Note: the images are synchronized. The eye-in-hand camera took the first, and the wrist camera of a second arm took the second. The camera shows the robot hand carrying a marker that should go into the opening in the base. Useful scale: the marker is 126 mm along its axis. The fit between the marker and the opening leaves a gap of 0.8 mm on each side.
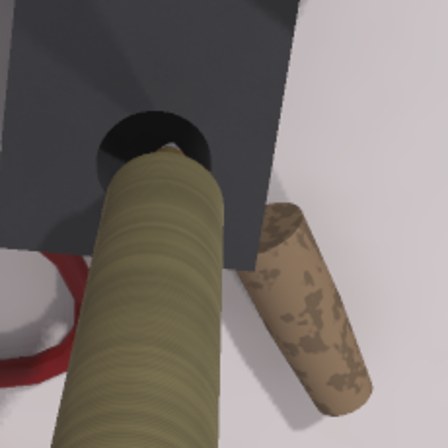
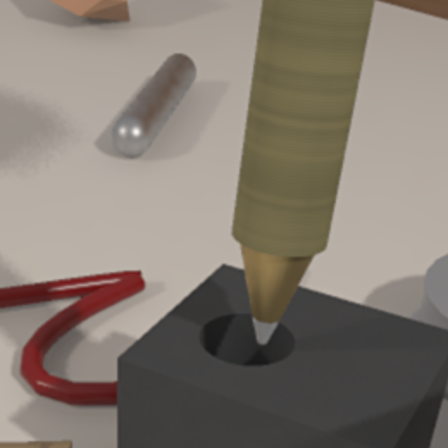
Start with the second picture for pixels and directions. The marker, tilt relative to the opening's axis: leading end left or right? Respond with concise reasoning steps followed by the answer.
Leading end at [262, 342]
50 mm back along its center line: [306, 72]
If it were straight, that would be at [291, 79]
The difference has a component of 14.6 px right
At about 6.17 px/mm, that's 14.6 / 6.17 = 2.4 mm
Its back end leans asin(2.4 / 50) = 3° that way, so its leading end points left
Answer: left

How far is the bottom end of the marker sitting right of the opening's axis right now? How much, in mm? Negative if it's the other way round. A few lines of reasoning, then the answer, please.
Leading end at [262, 342], opening at [247, 338]
Gap along the axis ≈ 1.9 mm
Pushed straight in, it lands at [261, 350]
Its miss has a component of 15.2 px right
Scale that way ≈ 5.07 px/mm
Offset = 15.2 / 5.07 = 3.0 mm
Answer: 3.0

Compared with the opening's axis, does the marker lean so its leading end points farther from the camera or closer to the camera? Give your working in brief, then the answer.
Leading end at [262, 342]
50 mm back along its center line: [306, 72]
If it were straight, that would be at [291, 79]
The difference has a component of 9.9 px farther from the camera
At about 1.91 px/mm, that's 9.9 / 1.91 = 5.2 mm
Its back end leans asin(5.2 / 50) = 6° that way, so its leading end points closer to the camera
Answer: closer

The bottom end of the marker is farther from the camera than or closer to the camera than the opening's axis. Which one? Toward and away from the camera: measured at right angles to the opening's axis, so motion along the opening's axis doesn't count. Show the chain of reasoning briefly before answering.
The second picture: leading end at [262, 342], opening at [247, 338]
The first picture: leading end at [171, 147], opening at [153, 164]
Let g be the gap along the axis, d the offset away from the second picture's camera, and s the offset to the right in the second picture
s ≈ 3.0 mm
In the second picture it looks -0.3 mm out along the axis: 0.84 g + 0.54 d - 0.01 s = -0.3
In the first picture it looks 3.1 mm across the axis (right is positive): -0.99 d - 0.16 s = 3.1
Solving: g = 2.0 mm, d = -3.6 mm
Answer: closer

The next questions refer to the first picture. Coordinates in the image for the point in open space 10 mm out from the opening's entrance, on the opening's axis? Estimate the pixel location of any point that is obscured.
[156, 191]

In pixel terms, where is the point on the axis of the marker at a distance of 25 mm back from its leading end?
[162, 218]

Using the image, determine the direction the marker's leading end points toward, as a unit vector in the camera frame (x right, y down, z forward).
[0.10, -0.29, 0.95]

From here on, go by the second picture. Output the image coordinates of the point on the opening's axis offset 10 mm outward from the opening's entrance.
[251, 295]

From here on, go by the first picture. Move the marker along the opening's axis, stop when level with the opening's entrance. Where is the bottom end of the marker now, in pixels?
[170, 142]

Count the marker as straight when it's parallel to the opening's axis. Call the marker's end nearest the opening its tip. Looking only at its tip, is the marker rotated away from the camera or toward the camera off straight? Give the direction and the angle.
Away from the camera, 2°

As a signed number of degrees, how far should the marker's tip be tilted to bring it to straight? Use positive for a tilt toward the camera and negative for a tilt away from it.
+2°
